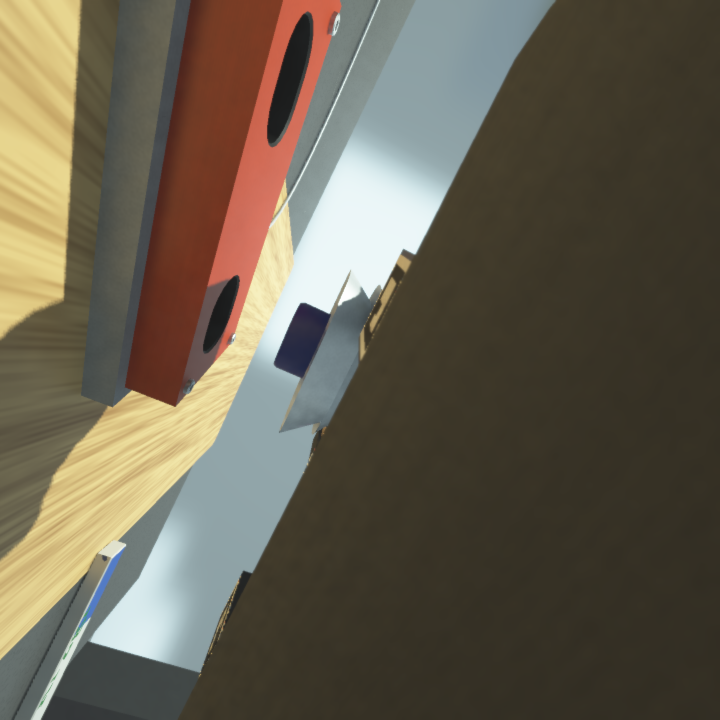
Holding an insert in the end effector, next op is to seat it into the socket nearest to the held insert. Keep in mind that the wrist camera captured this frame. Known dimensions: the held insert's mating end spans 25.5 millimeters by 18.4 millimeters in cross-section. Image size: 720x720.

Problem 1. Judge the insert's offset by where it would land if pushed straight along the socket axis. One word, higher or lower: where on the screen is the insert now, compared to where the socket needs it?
higher
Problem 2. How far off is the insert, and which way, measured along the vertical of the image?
3.2 mm toward the top
